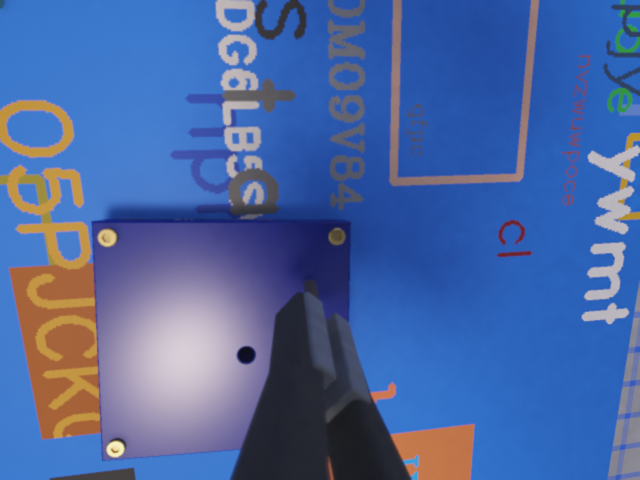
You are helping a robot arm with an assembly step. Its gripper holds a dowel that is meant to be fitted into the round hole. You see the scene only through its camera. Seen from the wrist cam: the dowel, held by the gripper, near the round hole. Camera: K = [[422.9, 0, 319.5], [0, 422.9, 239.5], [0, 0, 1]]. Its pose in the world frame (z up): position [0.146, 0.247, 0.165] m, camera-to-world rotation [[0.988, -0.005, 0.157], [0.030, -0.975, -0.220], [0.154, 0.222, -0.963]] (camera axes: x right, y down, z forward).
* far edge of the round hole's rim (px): (248, 362)

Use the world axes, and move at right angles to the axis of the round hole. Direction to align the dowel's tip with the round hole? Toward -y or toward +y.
-y

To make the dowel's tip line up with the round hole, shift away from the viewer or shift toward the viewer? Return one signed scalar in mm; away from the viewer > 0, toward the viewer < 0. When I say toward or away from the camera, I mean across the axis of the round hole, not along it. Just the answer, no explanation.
+21.5

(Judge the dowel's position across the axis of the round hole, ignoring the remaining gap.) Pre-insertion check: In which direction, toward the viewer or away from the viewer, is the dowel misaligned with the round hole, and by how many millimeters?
Toward the viewer, 21.5 mm

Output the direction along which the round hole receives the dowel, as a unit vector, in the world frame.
[0.00, -0.12, -0.99]
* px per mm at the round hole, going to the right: 2.8
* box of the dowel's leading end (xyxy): [303, 279, 316, 291]
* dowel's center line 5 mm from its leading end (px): (310, 291)

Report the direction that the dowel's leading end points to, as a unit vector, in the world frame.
[0.06, 0.14, -0.99]
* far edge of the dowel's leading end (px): (311, 291)
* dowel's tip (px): (309, 285)
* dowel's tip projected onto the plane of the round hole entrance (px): (308, 283)
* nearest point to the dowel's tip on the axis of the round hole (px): (246, 358)
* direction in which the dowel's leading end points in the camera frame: [-0.09, -0.35, 0.93]

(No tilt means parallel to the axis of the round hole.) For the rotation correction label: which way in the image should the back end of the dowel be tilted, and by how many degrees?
Right, 6°

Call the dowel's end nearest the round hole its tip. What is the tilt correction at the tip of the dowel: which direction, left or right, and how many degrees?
Left, 6°

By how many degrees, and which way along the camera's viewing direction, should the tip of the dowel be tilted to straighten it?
14° away from the camera

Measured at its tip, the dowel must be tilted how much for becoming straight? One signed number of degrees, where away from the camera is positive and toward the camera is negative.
+14°
